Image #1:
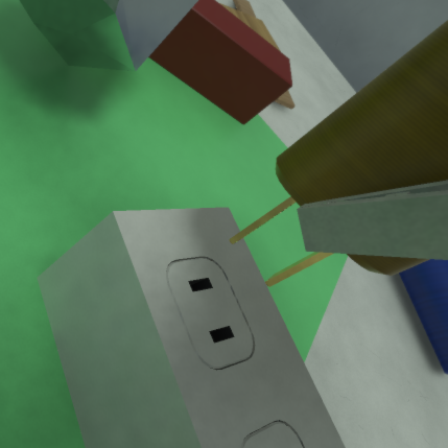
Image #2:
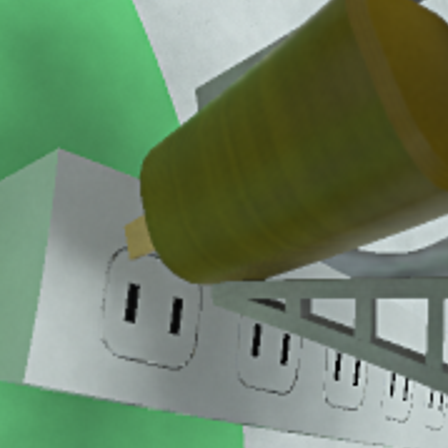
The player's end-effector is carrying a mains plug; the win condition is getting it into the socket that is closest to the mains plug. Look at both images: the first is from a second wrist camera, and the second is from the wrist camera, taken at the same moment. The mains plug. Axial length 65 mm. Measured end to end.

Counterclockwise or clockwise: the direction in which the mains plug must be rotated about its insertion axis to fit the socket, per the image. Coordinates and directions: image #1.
clockwise
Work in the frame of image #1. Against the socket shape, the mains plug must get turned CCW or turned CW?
CW
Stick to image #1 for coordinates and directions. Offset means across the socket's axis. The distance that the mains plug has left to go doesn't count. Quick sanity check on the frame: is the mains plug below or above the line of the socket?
Above
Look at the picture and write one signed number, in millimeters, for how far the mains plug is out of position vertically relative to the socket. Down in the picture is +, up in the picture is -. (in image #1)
-7 mm
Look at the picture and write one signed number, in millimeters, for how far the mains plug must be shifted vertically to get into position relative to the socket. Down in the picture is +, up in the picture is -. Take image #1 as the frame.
+7 mm
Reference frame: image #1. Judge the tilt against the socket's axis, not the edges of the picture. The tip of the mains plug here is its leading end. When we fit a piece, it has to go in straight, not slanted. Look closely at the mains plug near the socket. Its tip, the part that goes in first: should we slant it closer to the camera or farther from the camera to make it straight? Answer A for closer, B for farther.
B
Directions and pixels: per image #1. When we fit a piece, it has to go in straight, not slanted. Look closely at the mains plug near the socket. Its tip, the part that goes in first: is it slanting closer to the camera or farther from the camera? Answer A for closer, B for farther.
A
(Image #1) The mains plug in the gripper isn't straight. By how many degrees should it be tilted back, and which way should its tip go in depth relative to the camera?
6°, tip away from the camera
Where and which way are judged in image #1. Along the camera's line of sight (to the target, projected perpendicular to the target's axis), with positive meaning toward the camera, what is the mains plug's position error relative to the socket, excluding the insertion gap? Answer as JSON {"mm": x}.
{"mm": -11}
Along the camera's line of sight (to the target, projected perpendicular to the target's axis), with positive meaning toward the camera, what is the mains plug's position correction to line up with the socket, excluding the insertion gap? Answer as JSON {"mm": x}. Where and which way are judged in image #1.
{"mm": 11}
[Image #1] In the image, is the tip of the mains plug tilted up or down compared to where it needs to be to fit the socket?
down
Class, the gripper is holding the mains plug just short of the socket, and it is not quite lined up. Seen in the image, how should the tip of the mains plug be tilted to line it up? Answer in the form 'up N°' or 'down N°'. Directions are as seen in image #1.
up 8°
